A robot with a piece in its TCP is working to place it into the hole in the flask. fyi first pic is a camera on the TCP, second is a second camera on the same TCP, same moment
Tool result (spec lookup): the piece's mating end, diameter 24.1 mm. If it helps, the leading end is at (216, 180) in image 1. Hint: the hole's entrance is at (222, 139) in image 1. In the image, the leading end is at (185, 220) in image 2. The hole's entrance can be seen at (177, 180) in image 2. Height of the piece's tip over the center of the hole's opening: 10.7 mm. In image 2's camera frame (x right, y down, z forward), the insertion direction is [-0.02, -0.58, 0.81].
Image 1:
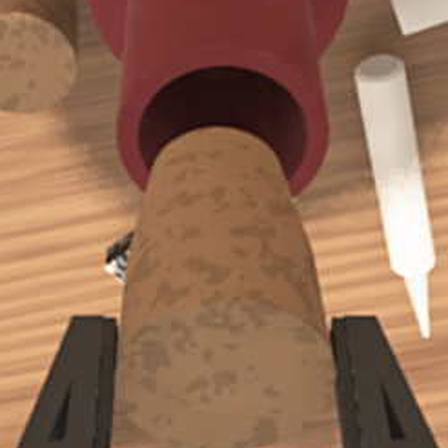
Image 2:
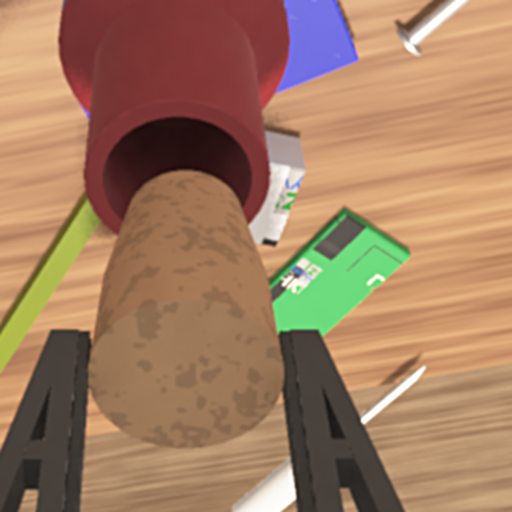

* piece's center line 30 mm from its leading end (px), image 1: (223, 337)
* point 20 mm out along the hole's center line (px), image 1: (225, 223)
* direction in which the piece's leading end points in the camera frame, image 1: [-0.04, -0.62, 0.78]
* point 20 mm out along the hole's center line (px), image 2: (179, 255)
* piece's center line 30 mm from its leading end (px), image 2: (185, 343)
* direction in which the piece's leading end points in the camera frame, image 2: [-0.01, -0.54, 0.84]
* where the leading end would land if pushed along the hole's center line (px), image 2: (183, 182)
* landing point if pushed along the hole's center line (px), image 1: (215, 137)
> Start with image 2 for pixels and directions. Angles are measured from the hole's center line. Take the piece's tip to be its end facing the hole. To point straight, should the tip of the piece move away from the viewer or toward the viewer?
toward
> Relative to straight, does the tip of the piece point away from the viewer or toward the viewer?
away
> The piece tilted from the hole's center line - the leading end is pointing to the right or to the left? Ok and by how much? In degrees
right, 1 deg
